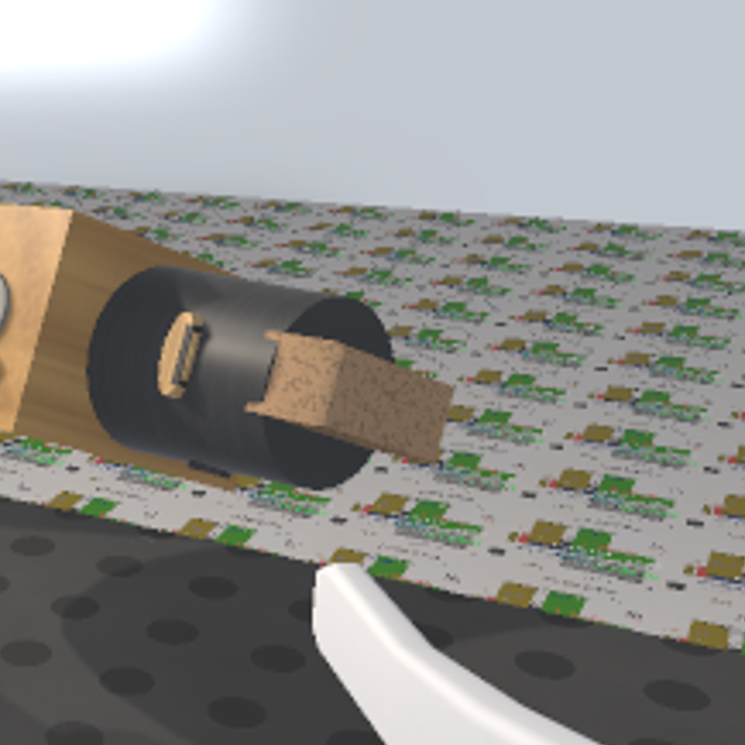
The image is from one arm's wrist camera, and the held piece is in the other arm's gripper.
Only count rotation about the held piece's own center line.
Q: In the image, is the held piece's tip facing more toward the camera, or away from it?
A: Toward
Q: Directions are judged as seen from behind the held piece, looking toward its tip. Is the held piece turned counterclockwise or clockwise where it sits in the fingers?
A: Counterclockwise
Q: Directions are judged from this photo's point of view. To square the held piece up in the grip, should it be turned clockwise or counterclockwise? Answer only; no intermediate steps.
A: Counterclockwise
